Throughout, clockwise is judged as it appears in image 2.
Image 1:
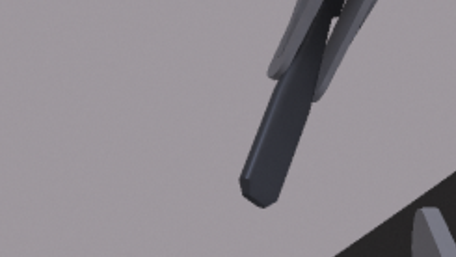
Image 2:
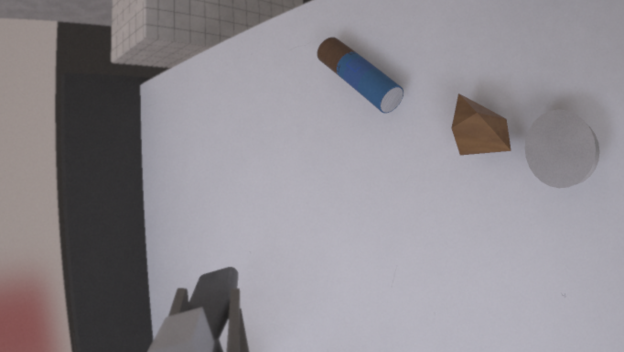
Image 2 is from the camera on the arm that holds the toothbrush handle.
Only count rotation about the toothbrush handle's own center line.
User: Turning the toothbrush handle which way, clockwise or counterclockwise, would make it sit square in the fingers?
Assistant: clockwise

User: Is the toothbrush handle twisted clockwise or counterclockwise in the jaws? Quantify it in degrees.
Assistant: counterclockwise, 17°
